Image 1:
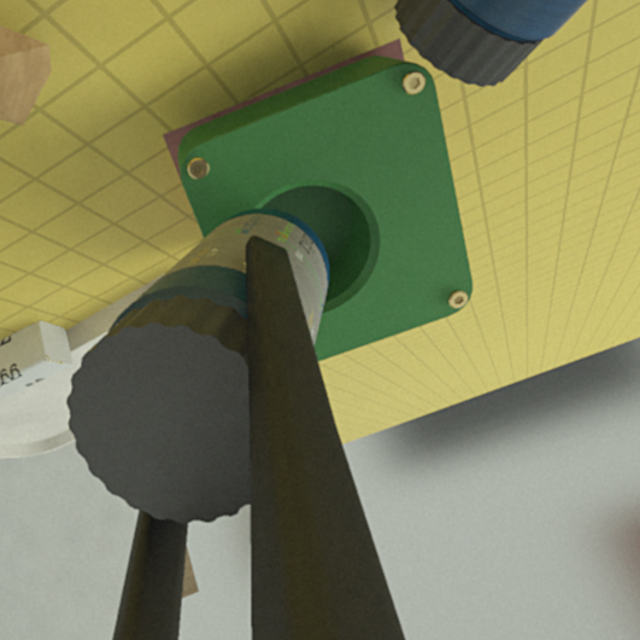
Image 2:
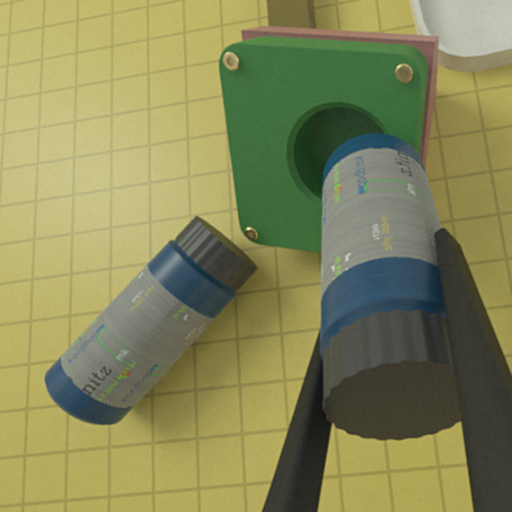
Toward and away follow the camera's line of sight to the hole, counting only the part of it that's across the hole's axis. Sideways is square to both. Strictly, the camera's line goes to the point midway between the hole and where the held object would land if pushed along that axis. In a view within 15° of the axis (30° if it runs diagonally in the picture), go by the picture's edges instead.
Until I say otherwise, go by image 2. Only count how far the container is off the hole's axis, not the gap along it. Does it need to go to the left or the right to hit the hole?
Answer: left

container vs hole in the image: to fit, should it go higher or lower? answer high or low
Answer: high

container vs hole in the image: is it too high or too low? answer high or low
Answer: low

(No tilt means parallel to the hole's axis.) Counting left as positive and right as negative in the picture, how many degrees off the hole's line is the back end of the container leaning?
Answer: -14°

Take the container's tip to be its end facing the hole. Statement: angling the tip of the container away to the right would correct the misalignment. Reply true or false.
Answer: true

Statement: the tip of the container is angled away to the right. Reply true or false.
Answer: false

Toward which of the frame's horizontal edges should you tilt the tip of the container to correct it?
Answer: Toward the bottom edge
